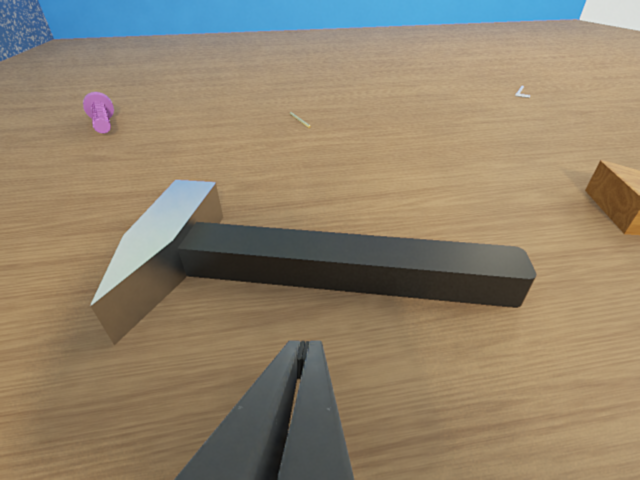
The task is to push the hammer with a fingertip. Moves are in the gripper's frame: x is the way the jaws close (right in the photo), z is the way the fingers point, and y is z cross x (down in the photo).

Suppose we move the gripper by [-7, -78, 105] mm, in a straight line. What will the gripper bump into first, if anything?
The hammer

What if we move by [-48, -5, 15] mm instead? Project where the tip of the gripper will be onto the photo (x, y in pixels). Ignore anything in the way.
[210, 327]

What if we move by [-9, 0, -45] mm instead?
[267, 395]
